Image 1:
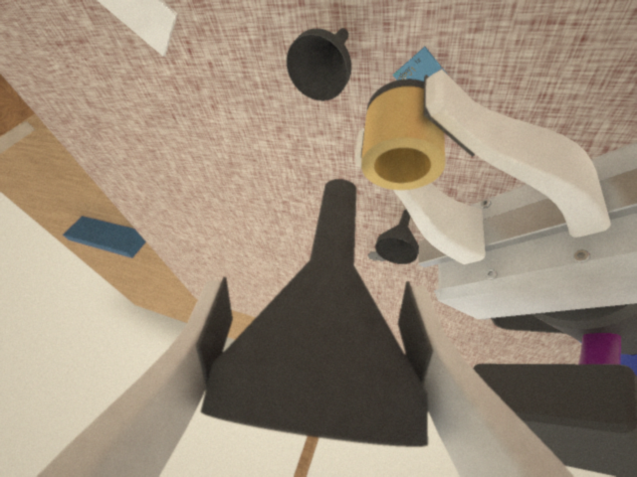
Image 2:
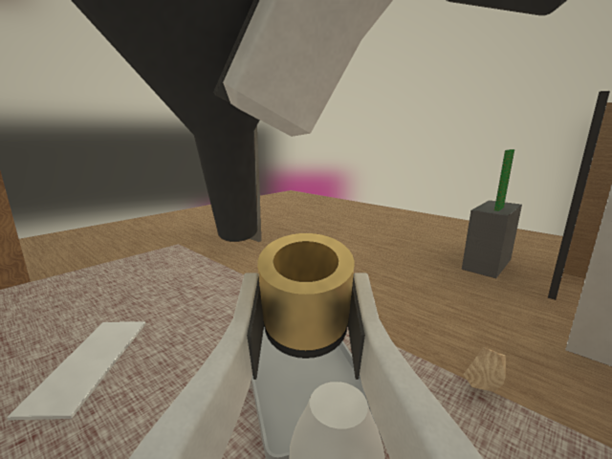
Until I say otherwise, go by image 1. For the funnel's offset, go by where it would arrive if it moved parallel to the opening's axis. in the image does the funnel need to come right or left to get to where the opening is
right

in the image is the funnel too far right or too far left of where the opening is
too far left

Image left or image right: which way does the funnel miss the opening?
Image left

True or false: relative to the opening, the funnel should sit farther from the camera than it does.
False

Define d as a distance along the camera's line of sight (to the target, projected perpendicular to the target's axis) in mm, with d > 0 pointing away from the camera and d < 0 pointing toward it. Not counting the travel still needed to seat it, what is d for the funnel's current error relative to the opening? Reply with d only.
8.4
